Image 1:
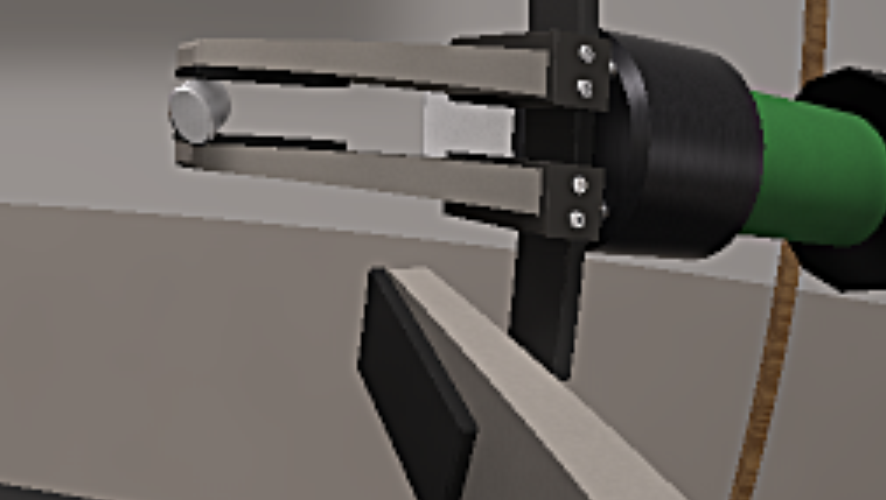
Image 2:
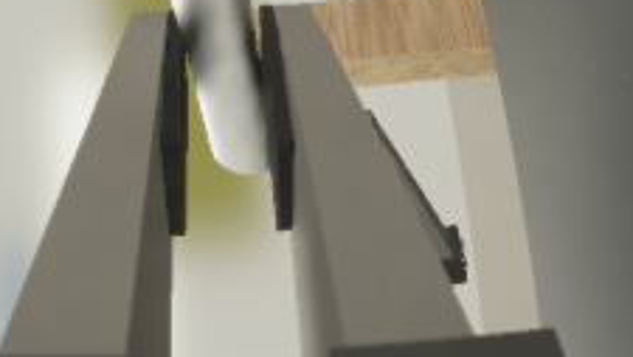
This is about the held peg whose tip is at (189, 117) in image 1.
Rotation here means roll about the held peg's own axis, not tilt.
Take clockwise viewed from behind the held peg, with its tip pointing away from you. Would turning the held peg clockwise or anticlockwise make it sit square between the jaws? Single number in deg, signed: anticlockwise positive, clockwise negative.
26
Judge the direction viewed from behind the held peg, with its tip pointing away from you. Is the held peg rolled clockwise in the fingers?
Yes
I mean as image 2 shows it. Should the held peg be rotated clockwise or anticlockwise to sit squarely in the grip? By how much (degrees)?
26° anticlockwise
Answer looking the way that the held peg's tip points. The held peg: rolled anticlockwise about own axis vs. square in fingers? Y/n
No
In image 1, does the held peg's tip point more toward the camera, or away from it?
Toward
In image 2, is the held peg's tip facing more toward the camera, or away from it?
Away
